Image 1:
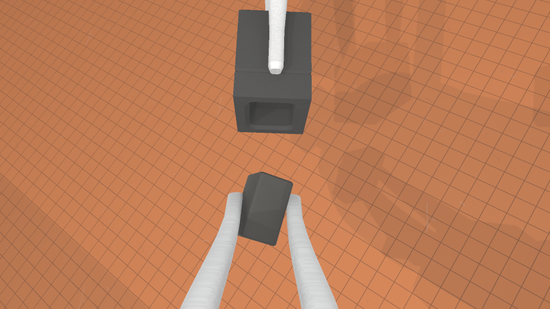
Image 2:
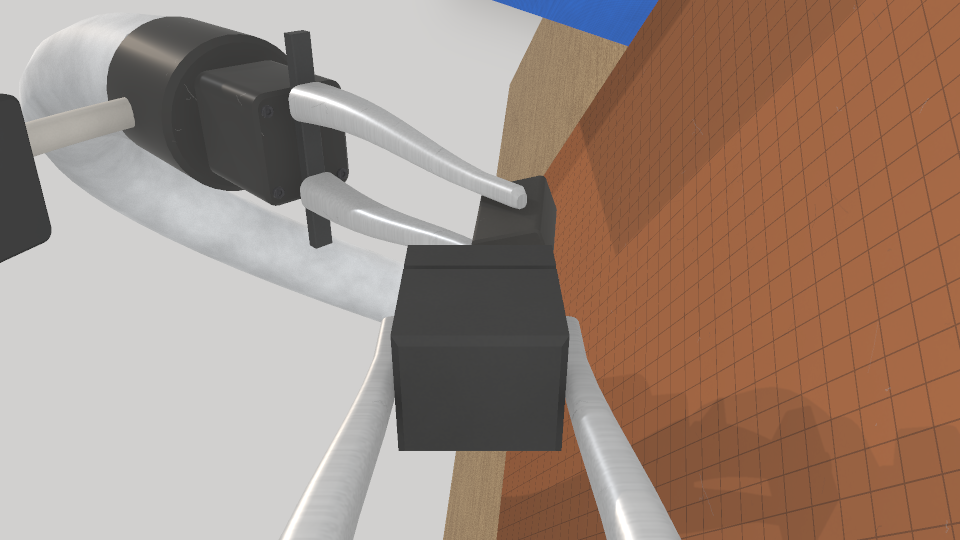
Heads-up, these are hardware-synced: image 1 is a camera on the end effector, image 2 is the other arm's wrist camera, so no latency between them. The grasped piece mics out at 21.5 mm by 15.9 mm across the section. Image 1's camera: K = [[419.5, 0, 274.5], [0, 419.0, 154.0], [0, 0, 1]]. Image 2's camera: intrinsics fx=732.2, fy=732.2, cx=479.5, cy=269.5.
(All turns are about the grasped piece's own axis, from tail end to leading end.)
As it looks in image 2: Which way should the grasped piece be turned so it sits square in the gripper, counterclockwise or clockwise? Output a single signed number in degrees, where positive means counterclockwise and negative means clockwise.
-18
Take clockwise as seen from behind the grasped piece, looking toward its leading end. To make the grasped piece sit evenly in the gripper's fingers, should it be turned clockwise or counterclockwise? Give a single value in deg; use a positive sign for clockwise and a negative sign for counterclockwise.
-18
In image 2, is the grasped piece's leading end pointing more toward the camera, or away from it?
Toward
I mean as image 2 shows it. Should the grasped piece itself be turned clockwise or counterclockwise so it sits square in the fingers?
Clockwise
